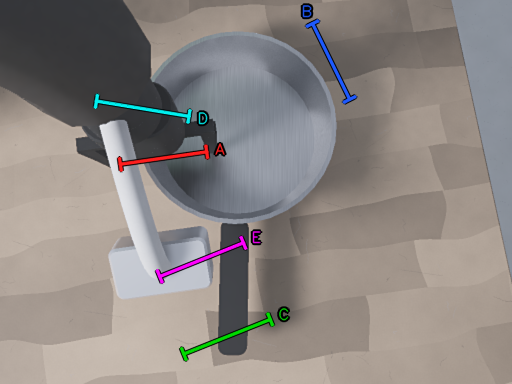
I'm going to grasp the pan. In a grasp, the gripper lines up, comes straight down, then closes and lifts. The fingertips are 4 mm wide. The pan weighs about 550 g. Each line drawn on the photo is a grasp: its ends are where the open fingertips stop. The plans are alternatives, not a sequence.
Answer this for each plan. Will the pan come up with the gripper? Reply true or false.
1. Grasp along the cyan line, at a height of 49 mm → false
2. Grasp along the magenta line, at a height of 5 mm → false
